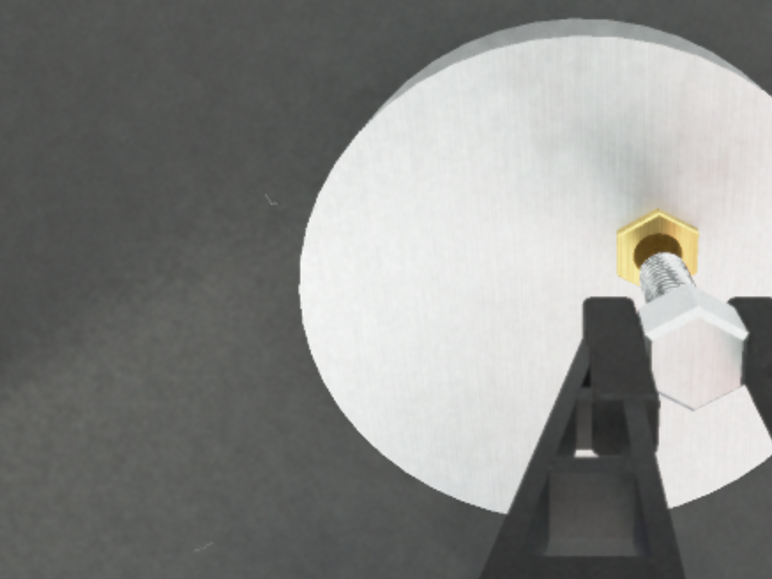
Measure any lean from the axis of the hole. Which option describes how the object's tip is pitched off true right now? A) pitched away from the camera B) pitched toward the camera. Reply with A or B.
A
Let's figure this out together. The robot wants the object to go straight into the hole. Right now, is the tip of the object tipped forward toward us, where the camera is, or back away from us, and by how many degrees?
Back away from us, 6 degrees.
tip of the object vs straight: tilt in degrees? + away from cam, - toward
+6°
